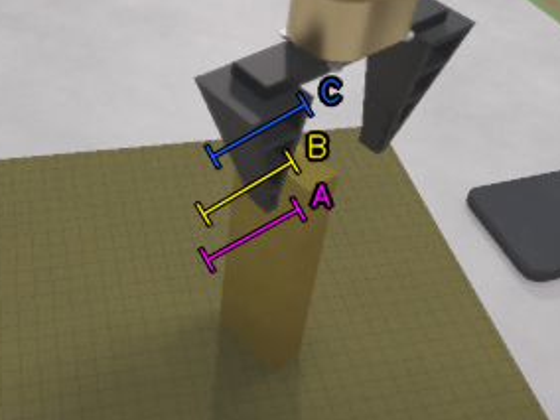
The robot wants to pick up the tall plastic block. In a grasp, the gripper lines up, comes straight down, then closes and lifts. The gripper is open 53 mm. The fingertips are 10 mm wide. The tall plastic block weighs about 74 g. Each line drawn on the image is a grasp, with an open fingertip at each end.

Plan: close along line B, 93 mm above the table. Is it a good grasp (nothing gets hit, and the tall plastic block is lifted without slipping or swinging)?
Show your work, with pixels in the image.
Open fingertips: (203, 214) and (292, 161)
Way in: clear.
The fingers overlap it by 28 mm from their tips.
Width at the pads: 16 mm
Once gripped, the pads press on it head-on.
Weight: about 74 g
Center of mass: (271, 256), 17 mm horizontally from the middle of where it's gripped
The pads can hold that.
Answer: Yes
